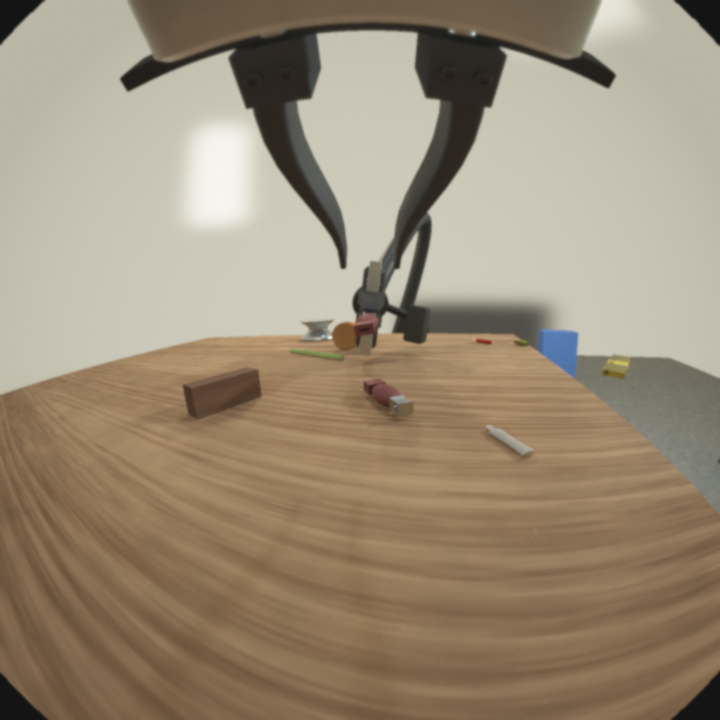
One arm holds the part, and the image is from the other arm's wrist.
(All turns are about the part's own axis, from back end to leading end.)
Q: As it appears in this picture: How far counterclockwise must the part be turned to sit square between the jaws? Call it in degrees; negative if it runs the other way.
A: -16.8
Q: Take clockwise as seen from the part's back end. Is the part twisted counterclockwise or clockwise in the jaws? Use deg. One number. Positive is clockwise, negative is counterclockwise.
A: 16.8
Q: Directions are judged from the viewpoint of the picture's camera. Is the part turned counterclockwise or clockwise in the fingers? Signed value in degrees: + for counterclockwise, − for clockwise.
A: 16.8
